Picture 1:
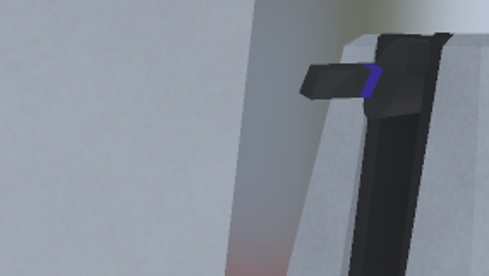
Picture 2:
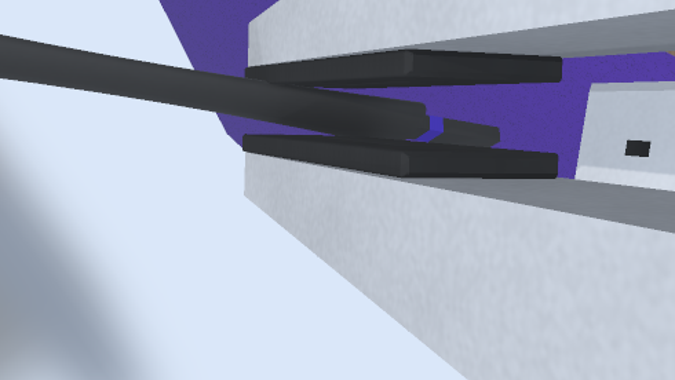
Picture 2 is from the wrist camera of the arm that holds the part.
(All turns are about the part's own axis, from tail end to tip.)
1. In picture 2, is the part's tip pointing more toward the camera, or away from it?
away

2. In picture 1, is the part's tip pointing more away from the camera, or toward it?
toward

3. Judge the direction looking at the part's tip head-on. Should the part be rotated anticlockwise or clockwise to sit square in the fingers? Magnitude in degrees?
22° anticlockwise
